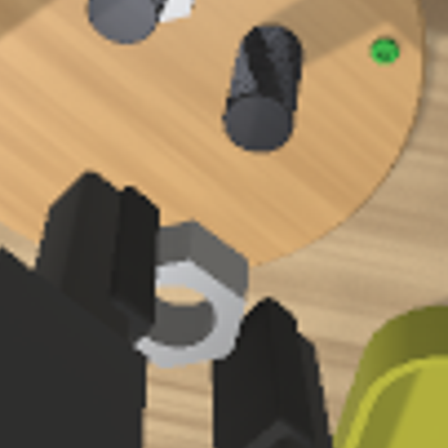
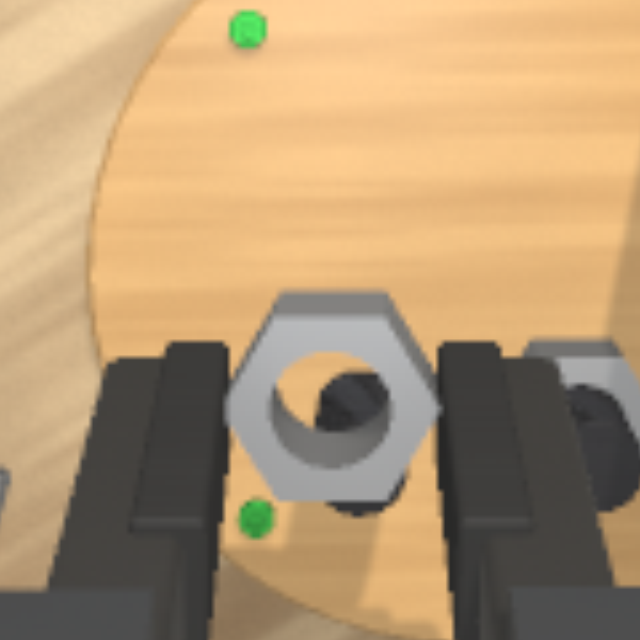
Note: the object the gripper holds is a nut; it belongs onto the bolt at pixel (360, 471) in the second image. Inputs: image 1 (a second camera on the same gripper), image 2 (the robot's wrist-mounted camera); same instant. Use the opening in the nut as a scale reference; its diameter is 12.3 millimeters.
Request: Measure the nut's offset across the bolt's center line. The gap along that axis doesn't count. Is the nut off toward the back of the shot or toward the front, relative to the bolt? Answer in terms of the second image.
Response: Toward the front

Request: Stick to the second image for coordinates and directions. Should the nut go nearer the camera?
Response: No

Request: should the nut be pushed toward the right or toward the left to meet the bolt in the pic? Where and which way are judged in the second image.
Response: toward the right

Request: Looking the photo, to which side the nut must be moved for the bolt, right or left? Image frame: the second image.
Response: Right

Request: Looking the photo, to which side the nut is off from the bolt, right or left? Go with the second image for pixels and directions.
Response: Left
